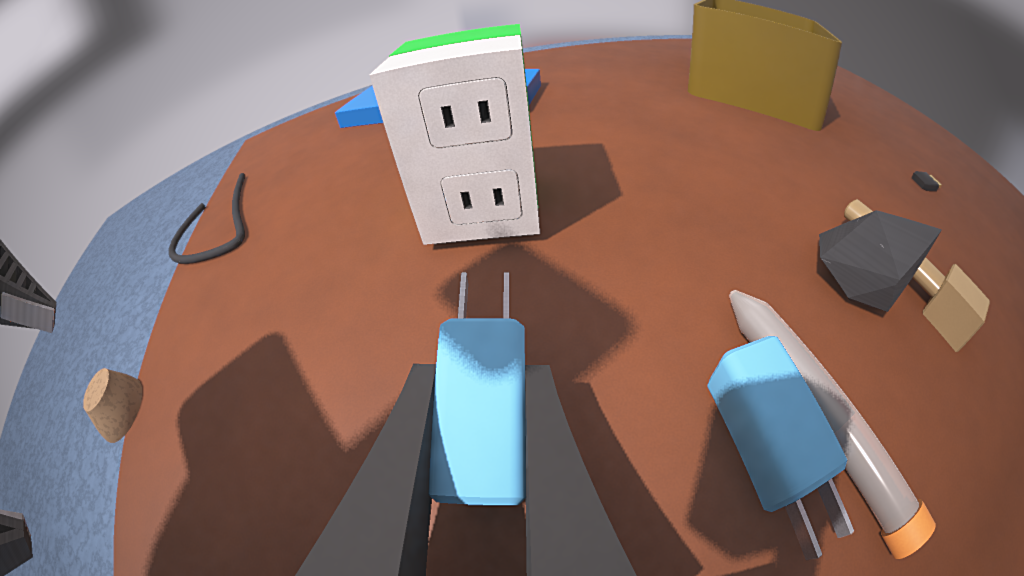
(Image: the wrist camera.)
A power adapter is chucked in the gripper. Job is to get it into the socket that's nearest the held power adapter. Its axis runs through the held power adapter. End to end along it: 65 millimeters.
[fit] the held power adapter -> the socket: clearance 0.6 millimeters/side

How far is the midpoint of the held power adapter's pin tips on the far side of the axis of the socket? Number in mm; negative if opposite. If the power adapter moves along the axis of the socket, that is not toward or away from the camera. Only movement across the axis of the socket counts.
-2
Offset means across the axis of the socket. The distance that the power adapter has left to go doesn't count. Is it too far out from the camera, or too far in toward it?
Too far in toward the camera, 2 mm.
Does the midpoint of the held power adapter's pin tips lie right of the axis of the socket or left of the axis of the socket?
Right
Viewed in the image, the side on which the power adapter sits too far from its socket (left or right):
Right
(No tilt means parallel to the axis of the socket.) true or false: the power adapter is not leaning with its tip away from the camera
true
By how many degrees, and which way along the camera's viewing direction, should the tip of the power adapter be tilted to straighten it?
11° away from the camera
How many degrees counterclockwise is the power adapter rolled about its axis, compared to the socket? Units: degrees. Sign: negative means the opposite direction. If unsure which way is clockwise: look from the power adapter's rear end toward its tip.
-6
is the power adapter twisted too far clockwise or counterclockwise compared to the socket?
clockwise
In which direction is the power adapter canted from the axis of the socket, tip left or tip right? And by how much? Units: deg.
Left, 1°
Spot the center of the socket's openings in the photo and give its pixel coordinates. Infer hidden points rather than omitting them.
x=482, y=198
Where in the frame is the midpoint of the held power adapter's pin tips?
x=485, y=277
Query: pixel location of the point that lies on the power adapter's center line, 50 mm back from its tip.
x=480, y=445
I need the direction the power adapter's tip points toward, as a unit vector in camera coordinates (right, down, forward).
[0.00, -0.86, 0.52]
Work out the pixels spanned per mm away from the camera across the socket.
2.1
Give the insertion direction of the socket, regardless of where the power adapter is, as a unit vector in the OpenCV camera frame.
[0.00, -0.74, 0.68]
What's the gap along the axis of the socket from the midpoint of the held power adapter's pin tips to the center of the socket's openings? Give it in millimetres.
44 mm
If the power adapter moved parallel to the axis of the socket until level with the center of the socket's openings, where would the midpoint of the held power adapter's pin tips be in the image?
x=491, y=195
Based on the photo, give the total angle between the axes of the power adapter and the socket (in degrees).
12°
